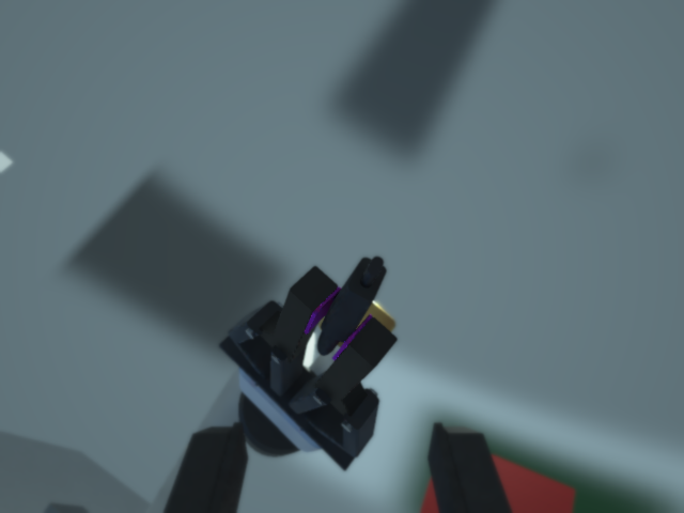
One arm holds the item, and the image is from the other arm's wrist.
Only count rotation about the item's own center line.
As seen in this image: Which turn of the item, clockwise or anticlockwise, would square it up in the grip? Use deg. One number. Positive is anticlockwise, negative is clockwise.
-16
